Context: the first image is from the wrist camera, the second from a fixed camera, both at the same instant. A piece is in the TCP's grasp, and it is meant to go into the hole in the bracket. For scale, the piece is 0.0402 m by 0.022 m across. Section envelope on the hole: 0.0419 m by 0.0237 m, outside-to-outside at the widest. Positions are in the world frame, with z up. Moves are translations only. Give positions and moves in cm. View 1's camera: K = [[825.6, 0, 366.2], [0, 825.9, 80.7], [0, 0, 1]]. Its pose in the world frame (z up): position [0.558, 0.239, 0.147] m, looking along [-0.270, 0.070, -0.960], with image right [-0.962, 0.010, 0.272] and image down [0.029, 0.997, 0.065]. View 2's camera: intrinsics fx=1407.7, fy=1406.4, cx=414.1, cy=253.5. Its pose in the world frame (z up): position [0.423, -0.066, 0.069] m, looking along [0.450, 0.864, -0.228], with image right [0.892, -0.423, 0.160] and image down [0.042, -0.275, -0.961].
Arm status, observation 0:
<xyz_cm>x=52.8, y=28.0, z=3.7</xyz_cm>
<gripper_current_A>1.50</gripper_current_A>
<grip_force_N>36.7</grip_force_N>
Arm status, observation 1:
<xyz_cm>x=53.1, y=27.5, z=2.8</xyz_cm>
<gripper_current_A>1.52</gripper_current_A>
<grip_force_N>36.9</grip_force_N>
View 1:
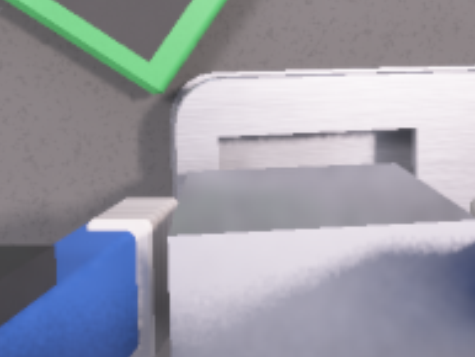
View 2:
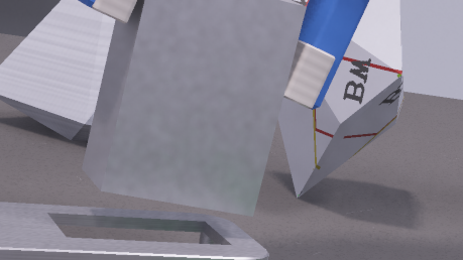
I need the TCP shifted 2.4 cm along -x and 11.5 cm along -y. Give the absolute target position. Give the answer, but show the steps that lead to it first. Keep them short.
Now at x=53.1, y=27.5, z=2.8
Move by x=-2.4, y=-11.5, z=0.0
x: 53.1 - 2.4 = 50.7
y: 27.5 - 11.5 = 16.0
z: 2.8 + 0.0 = 2.8
Answer: x=50.7, y=16.0, z=2.8
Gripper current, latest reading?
1.52 A
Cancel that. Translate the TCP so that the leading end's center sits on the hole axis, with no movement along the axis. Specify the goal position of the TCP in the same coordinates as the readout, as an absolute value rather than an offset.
x=52.4, y=27.0, z=2.8
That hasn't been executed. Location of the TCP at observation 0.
x=52.8, y=28.0, z=3.7
